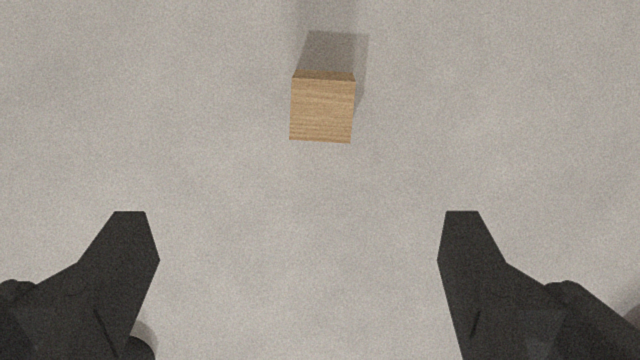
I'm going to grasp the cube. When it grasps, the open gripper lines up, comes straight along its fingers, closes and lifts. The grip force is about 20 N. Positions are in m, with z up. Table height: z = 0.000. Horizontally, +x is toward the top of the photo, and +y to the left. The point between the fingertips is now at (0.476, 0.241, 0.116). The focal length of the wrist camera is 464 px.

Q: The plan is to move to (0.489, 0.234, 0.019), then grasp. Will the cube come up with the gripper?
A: Yes

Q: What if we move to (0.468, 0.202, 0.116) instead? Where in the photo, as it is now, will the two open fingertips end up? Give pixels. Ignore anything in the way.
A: (287, 263) and (572, 264)

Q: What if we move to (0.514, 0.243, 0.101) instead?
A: (147, 97) and (433, 95)

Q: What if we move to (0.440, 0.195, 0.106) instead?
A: (313, 320) and (562, 321)

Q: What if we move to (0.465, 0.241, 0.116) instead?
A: (158, 271) and (437, 272)

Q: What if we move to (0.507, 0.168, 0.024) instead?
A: (381, 77) and (567, 76)

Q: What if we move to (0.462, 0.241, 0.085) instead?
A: (189, 231) and (417, 231)

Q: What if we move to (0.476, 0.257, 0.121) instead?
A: (90, 244) and (386, 244)

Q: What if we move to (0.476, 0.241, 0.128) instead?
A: (137, 258) and (450, 258)
